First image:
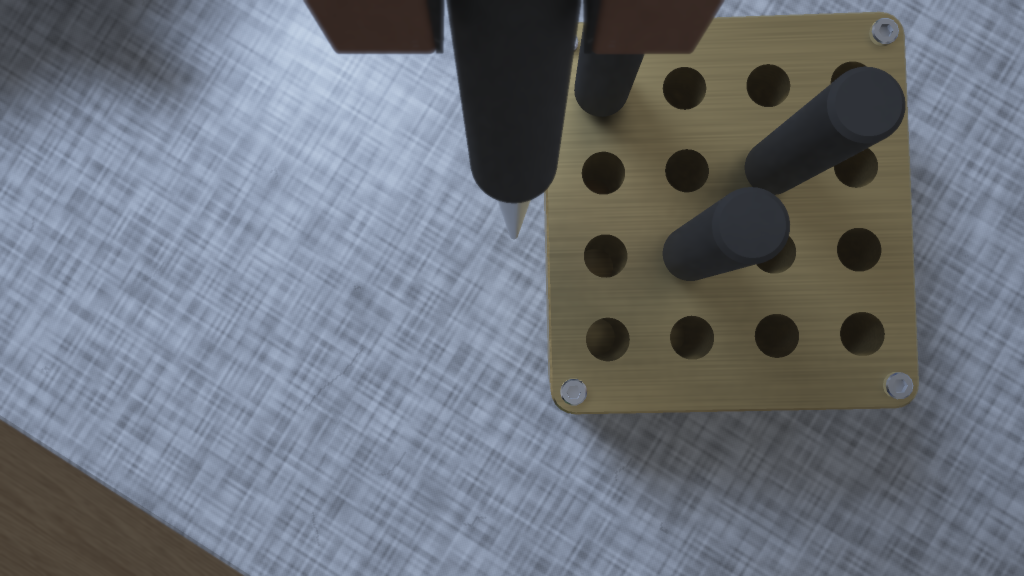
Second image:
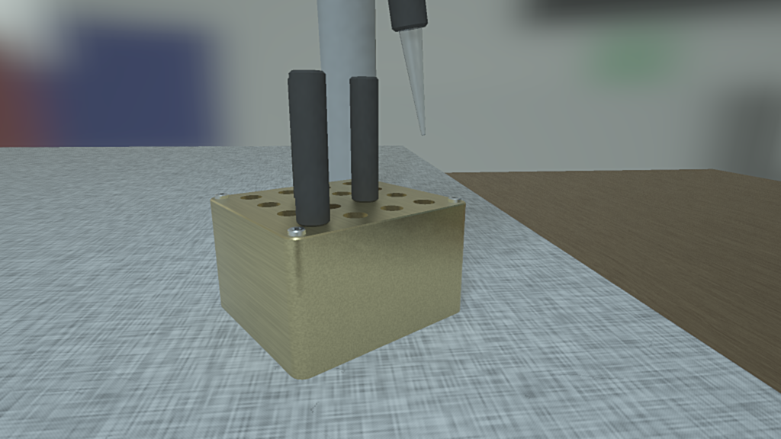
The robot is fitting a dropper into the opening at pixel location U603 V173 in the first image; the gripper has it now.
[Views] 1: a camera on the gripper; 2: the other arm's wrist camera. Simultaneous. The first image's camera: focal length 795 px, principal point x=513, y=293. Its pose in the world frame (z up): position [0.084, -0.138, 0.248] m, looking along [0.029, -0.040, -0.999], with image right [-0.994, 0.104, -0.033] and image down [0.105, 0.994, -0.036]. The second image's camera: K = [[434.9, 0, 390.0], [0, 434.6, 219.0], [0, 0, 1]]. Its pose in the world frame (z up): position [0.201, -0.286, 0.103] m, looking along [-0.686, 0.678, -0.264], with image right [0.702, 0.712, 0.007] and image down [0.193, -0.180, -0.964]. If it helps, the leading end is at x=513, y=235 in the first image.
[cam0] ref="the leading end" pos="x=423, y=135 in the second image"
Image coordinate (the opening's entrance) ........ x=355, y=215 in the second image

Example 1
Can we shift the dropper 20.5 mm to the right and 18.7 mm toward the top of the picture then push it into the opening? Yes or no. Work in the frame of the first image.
No. Tilt the dropper's top 10° toward the bottom of the picture, pivoting on its leading end. Then make that move, and push it straight in.
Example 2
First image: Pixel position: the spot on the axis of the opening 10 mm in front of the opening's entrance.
x=606, y=164
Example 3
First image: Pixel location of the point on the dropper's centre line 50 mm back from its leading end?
x=513, y=132
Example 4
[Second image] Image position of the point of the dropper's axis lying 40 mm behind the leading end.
x=409, y=24
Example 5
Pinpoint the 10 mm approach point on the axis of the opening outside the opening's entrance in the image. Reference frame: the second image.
x=355, y=191
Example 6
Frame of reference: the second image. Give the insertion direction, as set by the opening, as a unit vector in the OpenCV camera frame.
[-0.01, 0.96, 0.26]
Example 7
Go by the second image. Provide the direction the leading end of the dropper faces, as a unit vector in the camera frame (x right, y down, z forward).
[0.15, 0.93, 0.34]
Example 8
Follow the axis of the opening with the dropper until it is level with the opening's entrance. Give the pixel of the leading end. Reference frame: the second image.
x=421, y=218
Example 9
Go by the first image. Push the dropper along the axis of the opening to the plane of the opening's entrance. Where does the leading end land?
x=518, y=250
